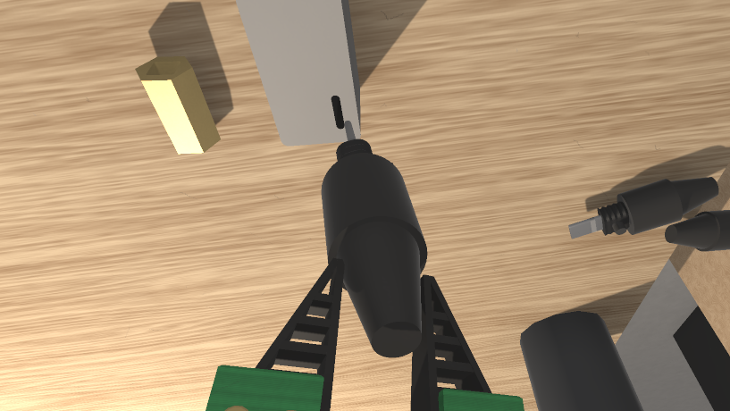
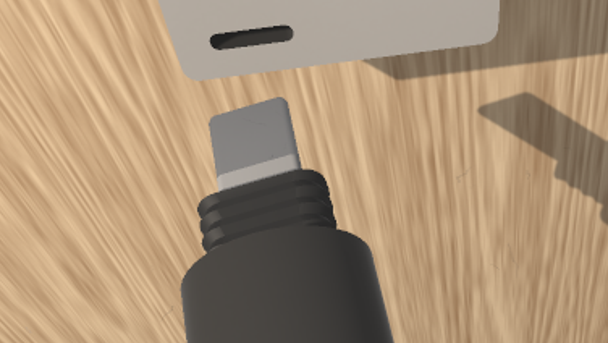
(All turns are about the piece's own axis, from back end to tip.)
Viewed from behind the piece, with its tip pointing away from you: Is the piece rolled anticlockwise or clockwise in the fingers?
anticlockwise

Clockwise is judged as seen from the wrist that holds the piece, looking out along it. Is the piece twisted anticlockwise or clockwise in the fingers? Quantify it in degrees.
anticlockwise, 29°

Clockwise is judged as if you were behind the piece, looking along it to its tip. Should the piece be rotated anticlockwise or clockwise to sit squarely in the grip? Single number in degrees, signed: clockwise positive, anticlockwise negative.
+29
